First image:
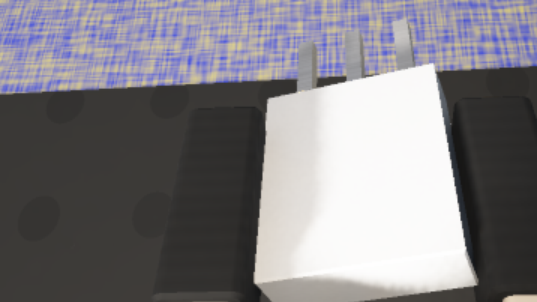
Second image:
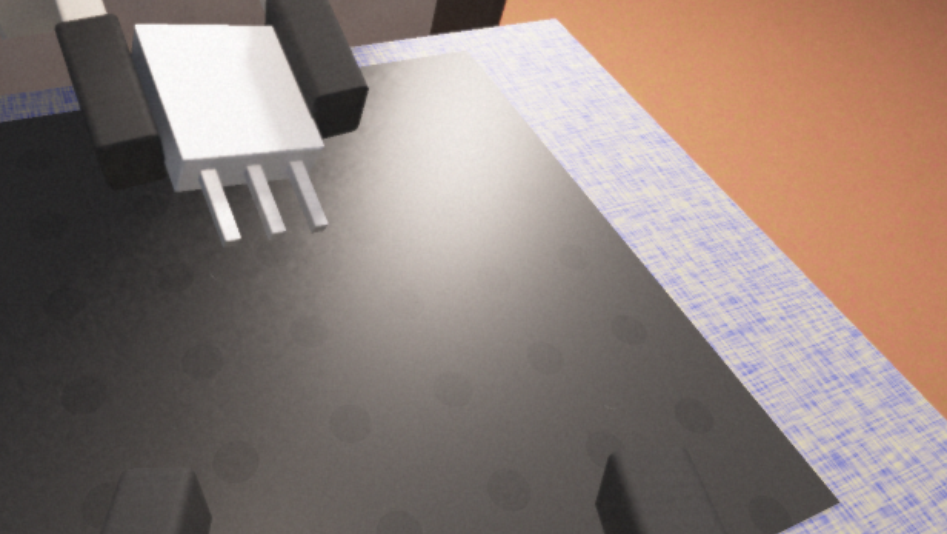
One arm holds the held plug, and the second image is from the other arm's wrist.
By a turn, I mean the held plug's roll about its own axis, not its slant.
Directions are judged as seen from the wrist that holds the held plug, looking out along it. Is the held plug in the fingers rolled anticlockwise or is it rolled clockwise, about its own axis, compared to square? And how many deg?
Anticlockwise, 15°
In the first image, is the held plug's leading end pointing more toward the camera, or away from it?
Away
